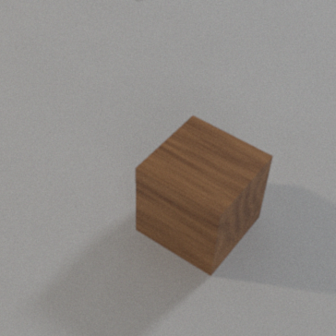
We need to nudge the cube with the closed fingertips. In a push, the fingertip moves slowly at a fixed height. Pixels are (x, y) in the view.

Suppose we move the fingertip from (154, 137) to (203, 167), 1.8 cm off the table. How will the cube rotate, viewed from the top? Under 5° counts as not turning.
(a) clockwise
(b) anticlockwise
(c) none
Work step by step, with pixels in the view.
In the view, it goes mostly right.
The center of mass is at (201, 194). Projected to the push's height, it's at (200, 201).
The push's line passes above the center of mass.
Pushing right, above the center of mass, turns it clockwise.
Answer: a
